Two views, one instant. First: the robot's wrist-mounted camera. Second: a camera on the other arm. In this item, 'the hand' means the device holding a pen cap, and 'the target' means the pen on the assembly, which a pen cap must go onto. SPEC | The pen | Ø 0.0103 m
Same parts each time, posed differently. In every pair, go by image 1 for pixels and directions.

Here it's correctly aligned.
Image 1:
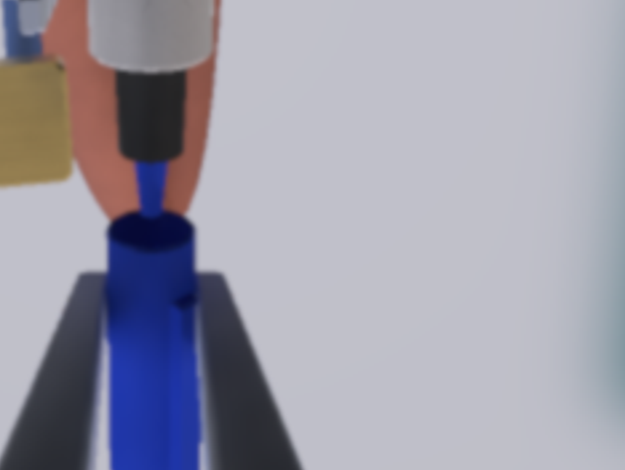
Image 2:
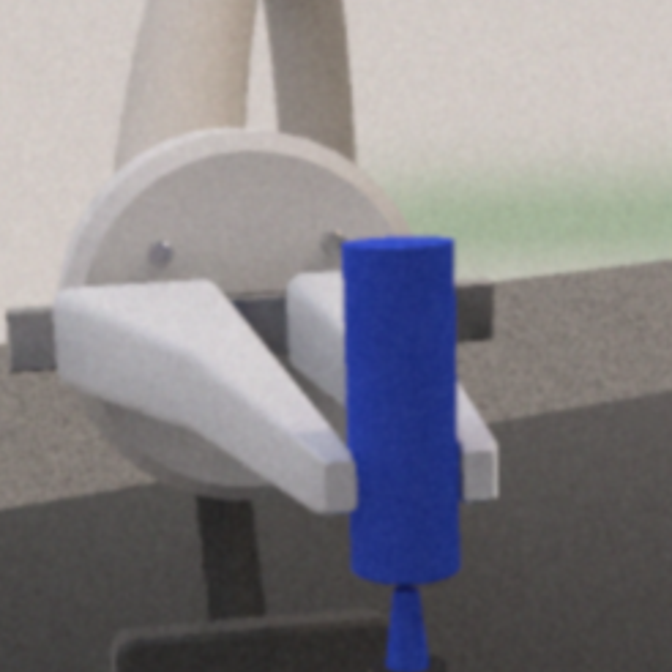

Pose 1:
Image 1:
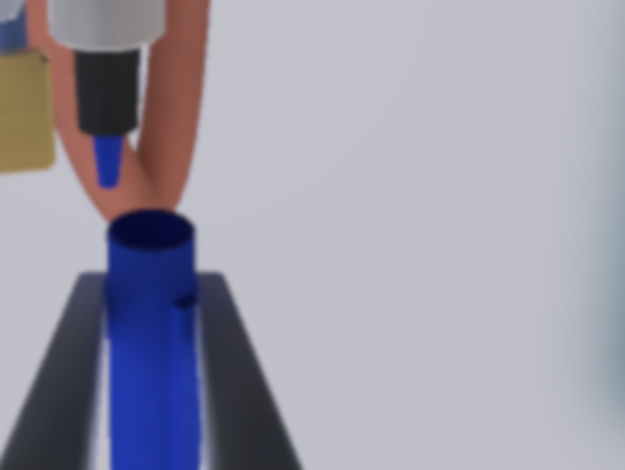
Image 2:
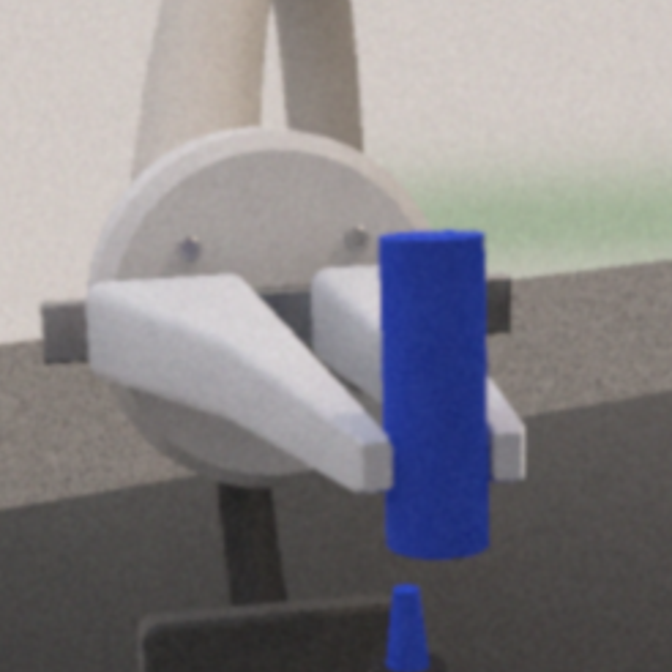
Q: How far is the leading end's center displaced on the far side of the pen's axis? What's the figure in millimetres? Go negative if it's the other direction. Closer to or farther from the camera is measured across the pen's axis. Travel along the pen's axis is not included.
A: -9.9
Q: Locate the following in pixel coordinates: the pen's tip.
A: x=108, y=184
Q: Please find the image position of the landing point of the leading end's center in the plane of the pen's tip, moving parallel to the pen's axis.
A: x=151, y=214

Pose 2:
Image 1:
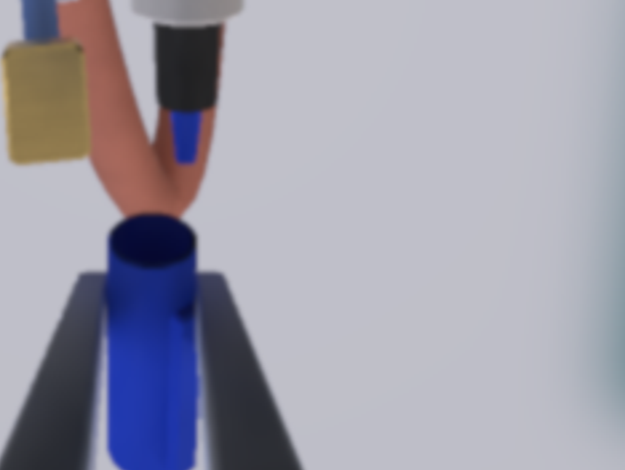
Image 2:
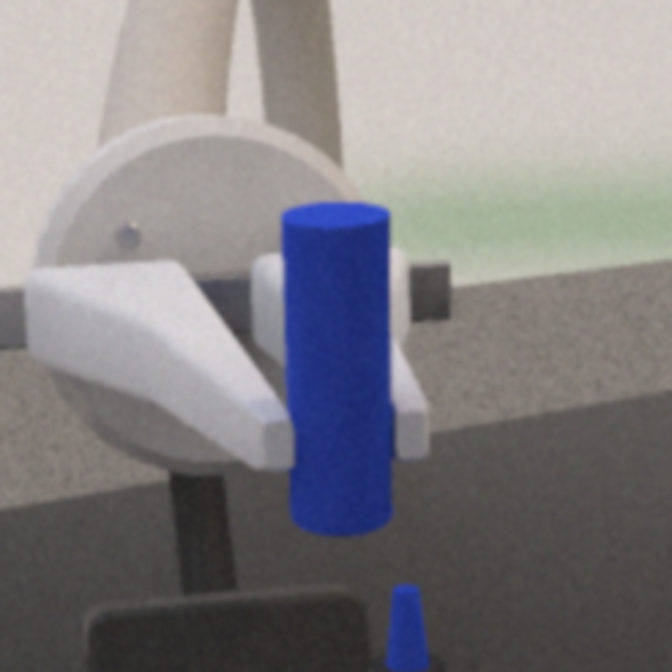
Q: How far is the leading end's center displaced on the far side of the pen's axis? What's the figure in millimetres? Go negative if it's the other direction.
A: -12.9
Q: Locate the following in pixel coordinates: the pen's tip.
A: x=186, y=160
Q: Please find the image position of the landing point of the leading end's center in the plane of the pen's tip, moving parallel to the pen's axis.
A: x=152, y=199

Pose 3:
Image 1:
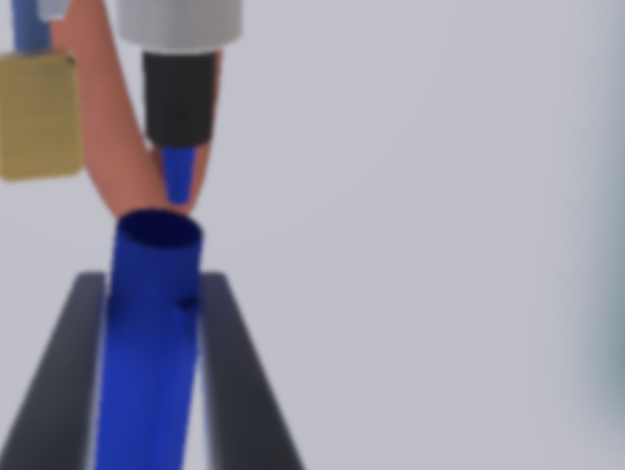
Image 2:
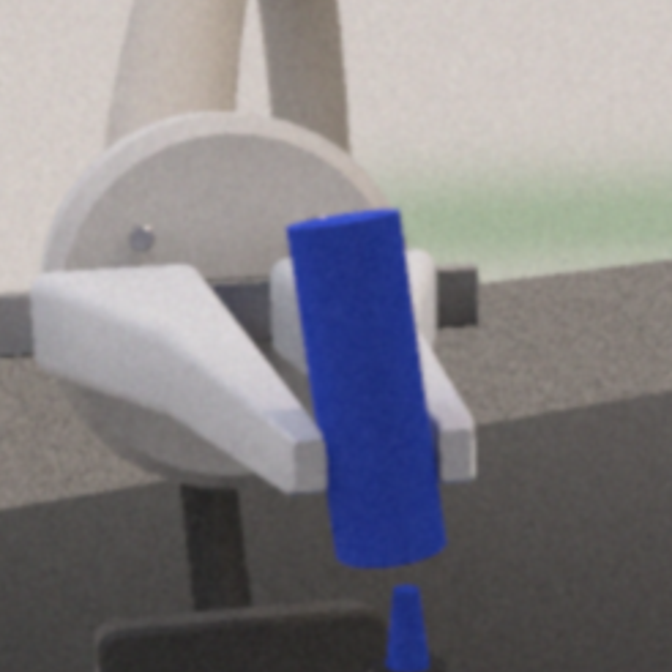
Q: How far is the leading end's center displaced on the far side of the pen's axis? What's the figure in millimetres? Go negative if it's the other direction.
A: 3.5
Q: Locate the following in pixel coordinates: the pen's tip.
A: x=178, y=199
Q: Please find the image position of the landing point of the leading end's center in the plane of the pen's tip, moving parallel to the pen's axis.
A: x=160, y=188

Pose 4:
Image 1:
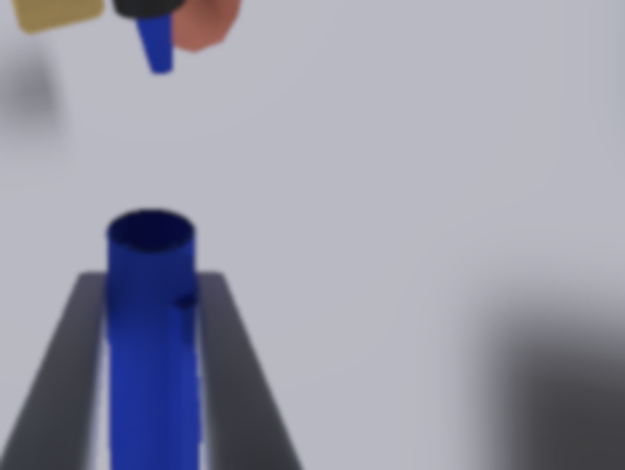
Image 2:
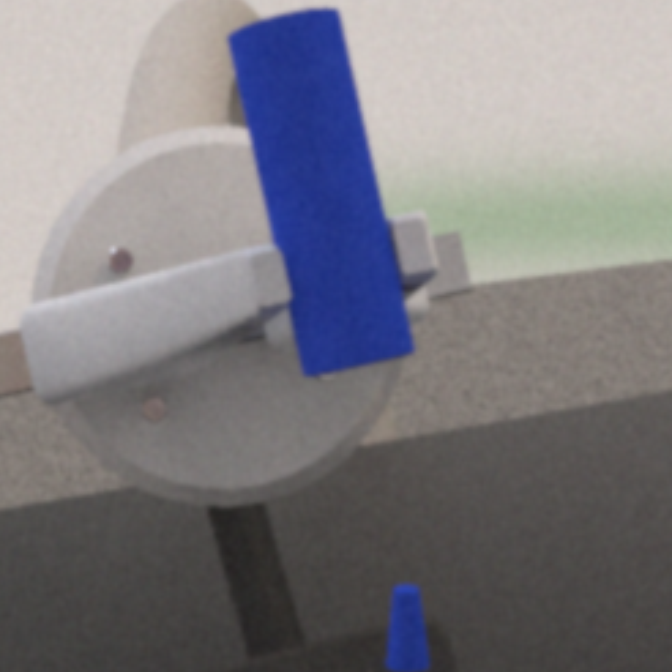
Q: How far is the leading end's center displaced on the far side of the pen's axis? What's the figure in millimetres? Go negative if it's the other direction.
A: 5.3
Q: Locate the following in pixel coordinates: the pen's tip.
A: x=162, y=68
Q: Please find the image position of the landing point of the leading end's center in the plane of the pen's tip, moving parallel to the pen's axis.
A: x=117, y=56
